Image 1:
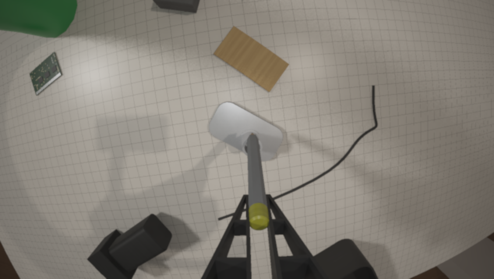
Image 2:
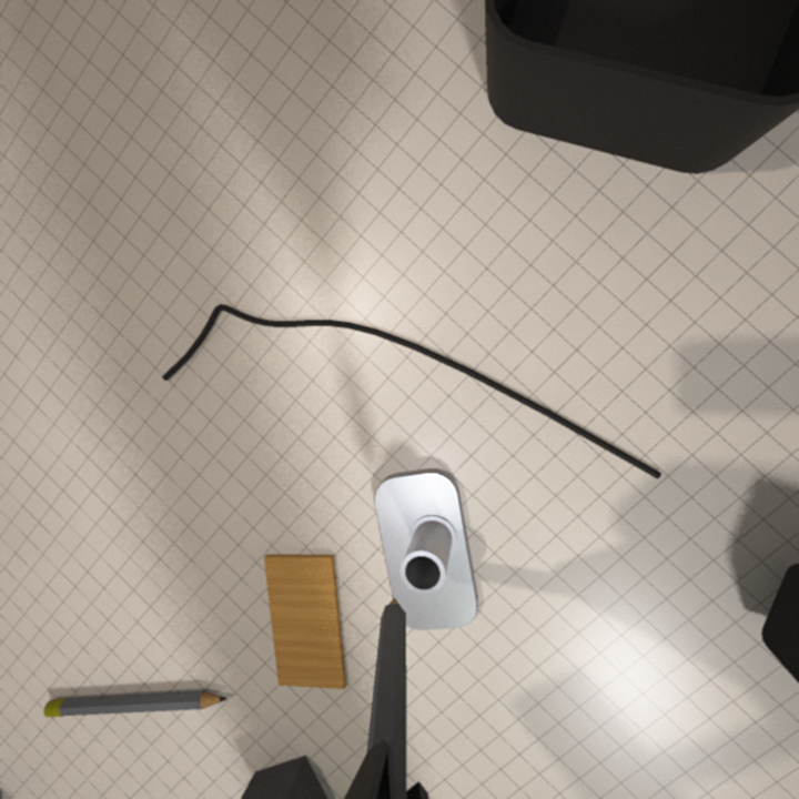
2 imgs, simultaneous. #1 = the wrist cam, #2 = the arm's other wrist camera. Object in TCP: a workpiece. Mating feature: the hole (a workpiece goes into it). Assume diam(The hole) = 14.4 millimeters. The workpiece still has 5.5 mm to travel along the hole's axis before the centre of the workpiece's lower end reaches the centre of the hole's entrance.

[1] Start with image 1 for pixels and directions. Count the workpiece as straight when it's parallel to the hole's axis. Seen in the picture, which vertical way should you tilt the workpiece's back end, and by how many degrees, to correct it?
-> Up, 11°
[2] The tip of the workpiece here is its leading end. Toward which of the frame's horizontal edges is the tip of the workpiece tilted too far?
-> Toward the top edge
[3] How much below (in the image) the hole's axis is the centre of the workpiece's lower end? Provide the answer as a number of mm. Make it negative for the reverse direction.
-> -14.0
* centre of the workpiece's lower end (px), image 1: (252, 133)
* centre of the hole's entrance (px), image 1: (252, 147)
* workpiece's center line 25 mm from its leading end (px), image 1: (253, 144)
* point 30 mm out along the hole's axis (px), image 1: (254, 155)
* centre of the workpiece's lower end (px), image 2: (394, 599)
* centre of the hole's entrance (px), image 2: (422, 572)
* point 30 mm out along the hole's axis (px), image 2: (410, 613)
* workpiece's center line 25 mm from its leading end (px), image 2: (392, 629)
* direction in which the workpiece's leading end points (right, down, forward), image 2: [0.01, -0.02, 1.00]
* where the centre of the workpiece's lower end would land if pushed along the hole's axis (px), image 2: (397, 592)
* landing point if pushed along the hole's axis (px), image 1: (251, 132)
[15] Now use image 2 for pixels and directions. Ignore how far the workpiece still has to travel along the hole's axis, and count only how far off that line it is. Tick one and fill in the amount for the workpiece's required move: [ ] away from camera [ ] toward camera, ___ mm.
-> Toward camera, 12.1 mm
